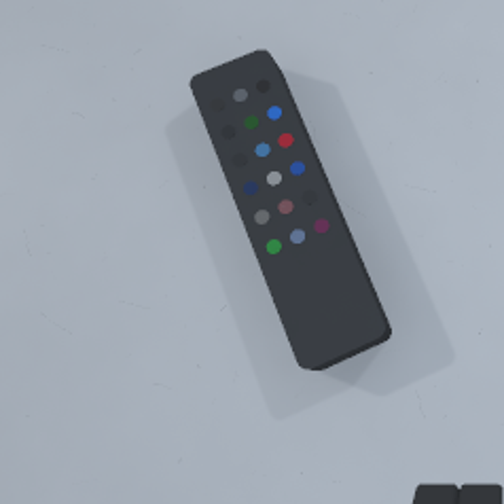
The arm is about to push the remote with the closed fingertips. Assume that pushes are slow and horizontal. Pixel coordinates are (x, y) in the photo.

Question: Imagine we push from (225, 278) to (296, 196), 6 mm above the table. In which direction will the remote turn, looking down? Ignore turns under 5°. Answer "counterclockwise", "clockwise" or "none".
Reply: none
